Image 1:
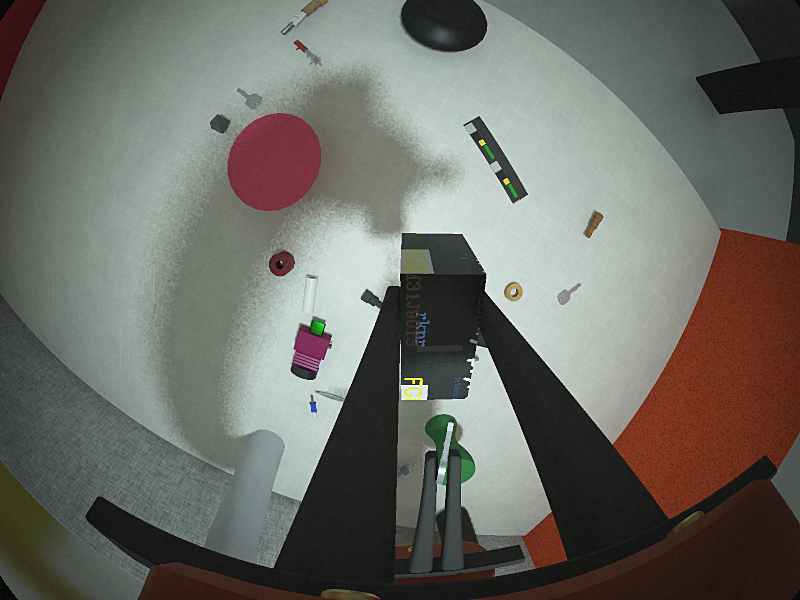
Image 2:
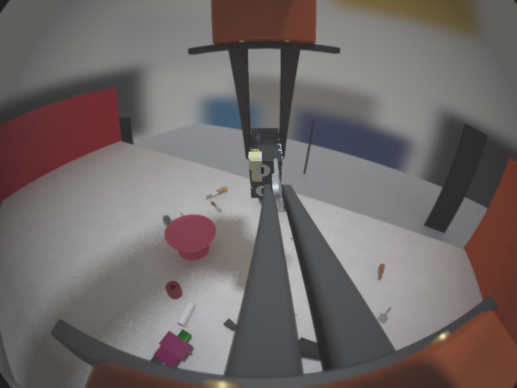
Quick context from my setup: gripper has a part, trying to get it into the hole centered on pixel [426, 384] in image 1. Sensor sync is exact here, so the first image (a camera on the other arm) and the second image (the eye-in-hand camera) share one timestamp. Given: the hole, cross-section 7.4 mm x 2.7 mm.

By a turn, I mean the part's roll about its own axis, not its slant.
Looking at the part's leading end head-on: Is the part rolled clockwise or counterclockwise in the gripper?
clockwise
